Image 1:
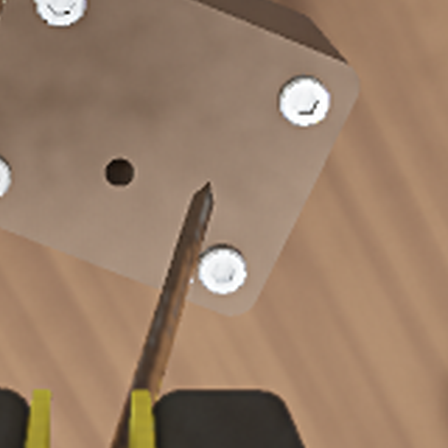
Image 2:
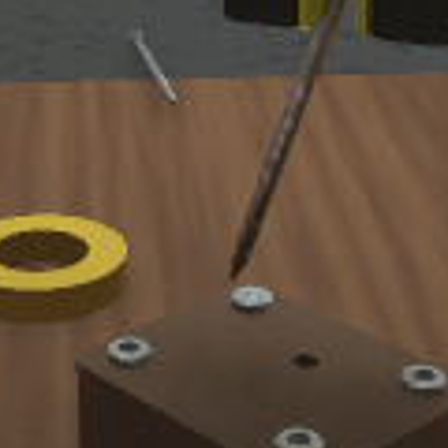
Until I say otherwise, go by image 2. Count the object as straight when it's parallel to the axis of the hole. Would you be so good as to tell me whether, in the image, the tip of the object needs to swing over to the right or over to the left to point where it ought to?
It needs to swing 18.3° over to the right.

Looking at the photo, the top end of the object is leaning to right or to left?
right

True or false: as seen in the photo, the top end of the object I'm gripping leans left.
False

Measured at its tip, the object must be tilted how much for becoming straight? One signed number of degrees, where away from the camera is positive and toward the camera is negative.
+4.2°

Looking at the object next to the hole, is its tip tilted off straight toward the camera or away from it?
Its tip is tilted off toward the camera.

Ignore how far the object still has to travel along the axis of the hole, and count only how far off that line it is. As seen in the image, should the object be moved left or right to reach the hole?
Right
